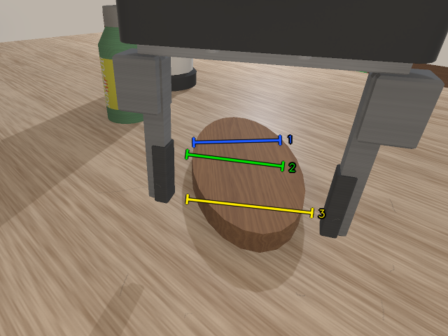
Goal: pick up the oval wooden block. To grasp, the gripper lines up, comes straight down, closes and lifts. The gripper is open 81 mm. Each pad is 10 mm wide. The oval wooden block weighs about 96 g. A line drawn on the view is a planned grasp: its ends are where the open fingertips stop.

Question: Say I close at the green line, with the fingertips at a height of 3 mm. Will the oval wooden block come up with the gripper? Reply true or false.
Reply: false
